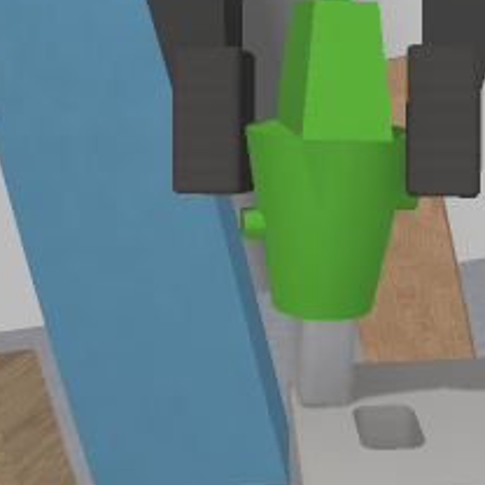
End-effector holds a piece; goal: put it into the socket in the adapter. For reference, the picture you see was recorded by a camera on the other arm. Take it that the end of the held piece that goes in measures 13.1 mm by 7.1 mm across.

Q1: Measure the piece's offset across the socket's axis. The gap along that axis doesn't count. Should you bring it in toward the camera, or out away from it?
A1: In toward the camera
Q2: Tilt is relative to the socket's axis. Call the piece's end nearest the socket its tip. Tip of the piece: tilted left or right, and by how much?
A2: Left by 3°
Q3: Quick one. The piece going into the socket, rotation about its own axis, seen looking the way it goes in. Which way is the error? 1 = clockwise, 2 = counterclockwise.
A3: 2
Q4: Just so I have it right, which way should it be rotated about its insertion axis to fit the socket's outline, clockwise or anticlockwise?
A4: Clockwise
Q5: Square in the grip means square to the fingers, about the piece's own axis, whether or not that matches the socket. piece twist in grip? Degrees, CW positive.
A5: -20°
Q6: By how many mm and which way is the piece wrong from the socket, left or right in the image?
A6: 9.0 mm left
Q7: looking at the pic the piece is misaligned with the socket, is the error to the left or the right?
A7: to the left
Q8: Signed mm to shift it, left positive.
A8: -9.0 mm
